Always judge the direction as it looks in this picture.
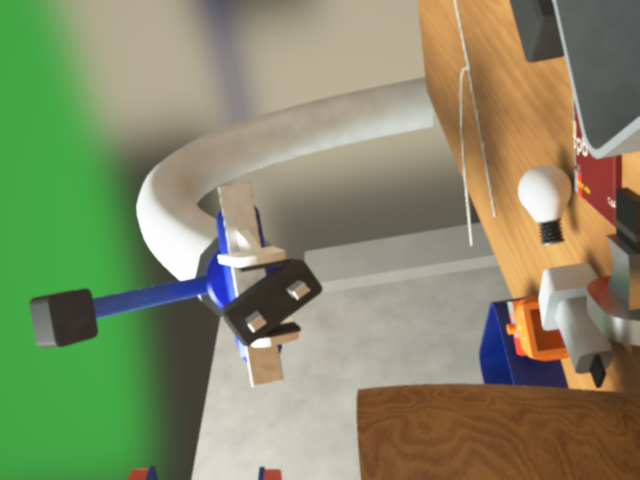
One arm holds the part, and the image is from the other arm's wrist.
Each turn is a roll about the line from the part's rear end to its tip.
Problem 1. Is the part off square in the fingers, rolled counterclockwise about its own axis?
yes
